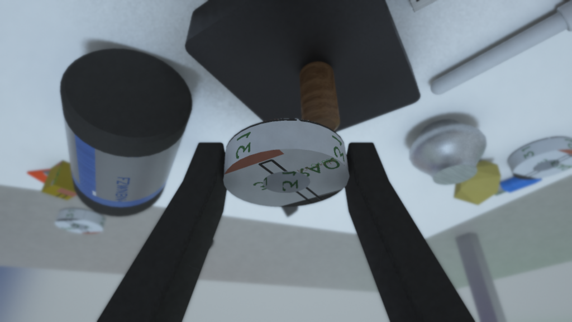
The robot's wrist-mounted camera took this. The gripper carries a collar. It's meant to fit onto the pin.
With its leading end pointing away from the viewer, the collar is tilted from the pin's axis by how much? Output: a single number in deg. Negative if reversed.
-1

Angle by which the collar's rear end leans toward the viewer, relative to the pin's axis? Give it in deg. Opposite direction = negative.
-1

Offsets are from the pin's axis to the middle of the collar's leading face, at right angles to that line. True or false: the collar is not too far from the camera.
True

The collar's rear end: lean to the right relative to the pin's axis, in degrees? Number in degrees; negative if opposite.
1

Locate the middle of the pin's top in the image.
(321, 127)

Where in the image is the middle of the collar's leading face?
(285, 155)

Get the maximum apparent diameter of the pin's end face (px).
29 px

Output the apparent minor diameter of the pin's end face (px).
18 px

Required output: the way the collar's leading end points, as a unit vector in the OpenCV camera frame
[-0.03, -0.86, 0.51]

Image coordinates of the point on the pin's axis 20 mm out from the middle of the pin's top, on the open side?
(324, 166)

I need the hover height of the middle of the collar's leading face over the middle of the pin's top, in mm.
18.0 mm

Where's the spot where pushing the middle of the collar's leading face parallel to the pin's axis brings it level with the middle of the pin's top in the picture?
(284, 119)
